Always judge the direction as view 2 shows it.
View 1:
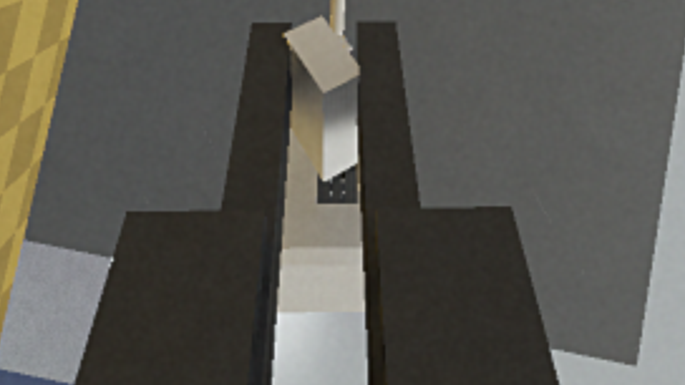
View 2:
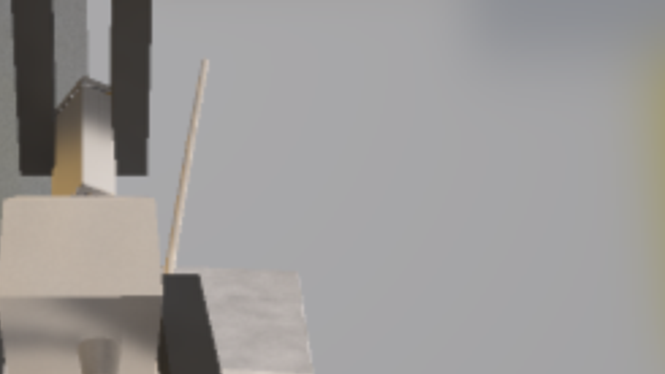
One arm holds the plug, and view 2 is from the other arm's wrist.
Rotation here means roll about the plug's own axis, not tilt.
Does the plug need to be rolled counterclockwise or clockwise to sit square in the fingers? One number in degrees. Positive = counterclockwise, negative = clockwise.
30
